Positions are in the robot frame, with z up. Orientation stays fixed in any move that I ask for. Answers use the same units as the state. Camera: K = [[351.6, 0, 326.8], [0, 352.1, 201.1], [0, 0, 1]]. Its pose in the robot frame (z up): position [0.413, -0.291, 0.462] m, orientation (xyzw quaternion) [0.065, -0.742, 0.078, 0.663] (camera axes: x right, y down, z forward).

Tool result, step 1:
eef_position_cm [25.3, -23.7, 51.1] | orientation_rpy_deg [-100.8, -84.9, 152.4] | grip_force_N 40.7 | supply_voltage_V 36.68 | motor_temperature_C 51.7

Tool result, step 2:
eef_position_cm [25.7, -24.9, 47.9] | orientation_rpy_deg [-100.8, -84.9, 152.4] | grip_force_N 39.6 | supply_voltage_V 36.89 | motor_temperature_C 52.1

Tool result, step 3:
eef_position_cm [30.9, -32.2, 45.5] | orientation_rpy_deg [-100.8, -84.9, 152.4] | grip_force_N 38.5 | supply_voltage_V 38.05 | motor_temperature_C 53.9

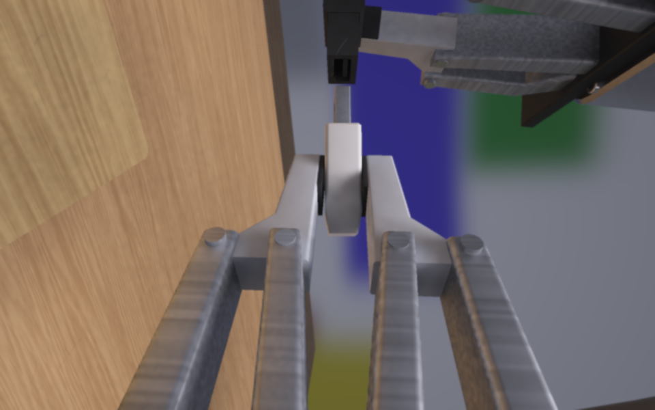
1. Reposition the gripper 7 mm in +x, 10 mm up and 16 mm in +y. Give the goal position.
[31.6, -30.6, 46.5]
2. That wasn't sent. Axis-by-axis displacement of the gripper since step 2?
[5.2, -7.3, -2.4]
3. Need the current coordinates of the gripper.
[30.9, -32.2, 45.5]
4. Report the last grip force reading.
38.5 N
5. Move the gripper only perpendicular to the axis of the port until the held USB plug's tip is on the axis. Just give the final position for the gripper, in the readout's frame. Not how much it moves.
[31.4, -32.2, 45.5]
